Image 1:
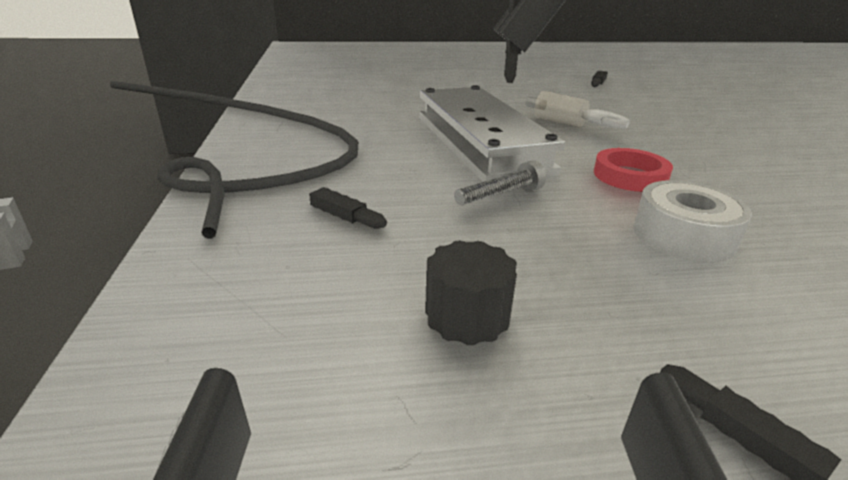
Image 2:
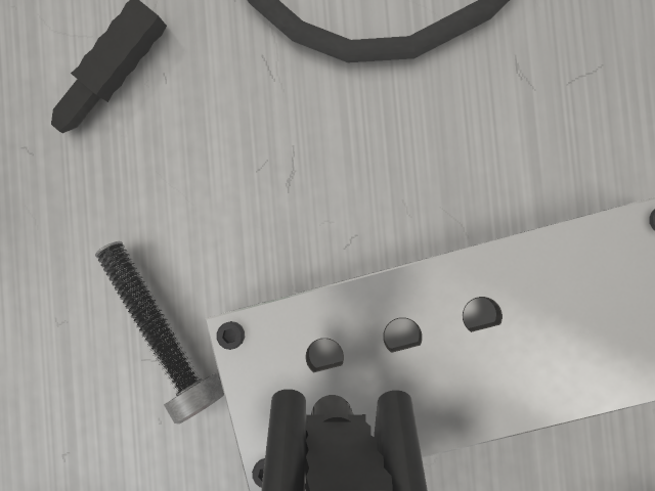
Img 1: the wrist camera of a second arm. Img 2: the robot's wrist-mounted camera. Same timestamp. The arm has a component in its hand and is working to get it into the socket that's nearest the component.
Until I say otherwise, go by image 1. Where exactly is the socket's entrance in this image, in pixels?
[496, 129]
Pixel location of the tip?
[510, 82]
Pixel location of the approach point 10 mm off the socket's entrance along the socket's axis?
[497, 111]
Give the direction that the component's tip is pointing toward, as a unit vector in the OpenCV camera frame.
[-0.03, 0.91, 0.41]
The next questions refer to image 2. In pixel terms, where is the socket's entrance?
[324, 357]
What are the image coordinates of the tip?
[330, 409]
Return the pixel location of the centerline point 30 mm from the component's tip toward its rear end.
[342, 473]
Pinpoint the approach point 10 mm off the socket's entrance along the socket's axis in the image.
[320, 364]
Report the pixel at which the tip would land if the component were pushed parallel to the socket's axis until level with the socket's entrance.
[338, 381]
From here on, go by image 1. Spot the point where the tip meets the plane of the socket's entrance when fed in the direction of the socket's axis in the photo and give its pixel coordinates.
[505, 127]
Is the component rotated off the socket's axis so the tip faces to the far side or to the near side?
near side
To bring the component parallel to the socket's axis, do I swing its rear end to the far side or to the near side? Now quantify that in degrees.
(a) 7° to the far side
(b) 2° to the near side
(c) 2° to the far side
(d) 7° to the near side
d
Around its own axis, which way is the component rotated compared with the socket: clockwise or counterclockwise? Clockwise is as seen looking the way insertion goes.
clockwise
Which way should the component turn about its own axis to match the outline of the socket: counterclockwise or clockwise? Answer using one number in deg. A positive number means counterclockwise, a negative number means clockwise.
16
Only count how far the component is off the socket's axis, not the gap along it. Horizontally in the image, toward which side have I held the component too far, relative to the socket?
The right.
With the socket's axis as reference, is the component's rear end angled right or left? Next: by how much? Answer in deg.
left, 1°
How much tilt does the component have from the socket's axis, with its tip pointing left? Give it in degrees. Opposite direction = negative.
-1
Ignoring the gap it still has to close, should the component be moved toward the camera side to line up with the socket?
Yes
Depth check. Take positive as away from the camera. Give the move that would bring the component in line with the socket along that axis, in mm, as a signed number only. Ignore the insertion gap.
-4.4
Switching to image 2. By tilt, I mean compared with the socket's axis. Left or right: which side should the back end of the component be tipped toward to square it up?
Left
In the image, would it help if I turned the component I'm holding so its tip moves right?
Yes
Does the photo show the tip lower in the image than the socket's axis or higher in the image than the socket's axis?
lower
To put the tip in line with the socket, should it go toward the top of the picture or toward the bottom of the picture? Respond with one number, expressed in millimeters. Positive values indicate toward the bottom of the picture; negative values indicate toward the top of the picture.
-5.7
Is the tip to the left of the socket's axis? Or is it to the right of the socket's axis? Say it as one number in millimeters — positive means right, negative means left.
3.3
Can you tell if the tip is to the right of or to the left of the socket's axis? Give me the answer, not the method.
right
